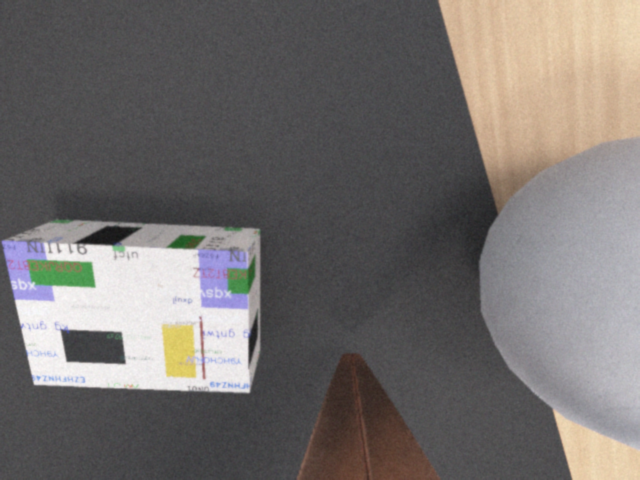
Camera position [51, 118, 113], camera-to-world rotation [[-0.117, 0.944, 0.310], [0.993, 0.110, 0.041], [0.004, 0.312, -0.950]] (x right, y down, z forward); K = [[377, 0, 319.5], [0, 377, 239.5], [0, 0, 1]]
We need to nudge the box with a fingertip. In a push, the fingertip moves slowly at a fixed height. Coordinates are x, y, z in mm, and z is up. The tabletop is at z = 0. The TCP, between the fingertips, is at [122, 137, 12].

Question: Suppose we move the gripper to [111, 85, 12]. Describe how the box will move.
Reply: It slides along with almost no turn.

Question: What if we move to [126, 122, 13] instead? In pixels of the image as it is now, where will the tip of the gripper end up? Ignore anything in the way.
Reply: [303, 367]

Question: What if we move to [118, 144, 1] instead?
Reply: [371, 331]

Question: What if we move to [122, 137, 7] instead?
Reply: [349, 350]
